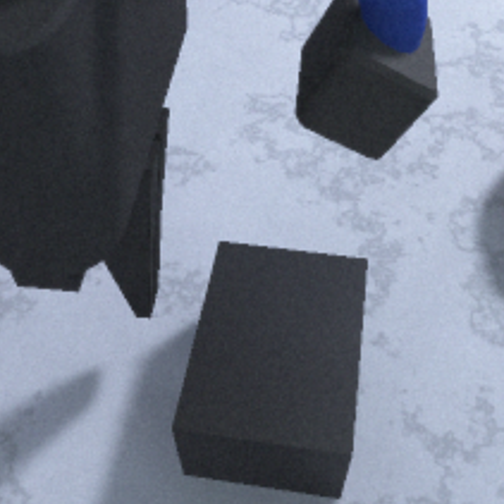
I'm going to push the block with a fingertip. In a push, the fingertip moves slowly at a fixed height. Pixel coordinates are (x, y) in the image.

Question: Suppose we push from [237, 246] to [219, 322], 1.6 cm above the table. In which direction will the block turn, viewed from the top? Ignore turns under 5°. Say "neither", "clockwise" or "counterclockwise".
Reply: counterclockwise
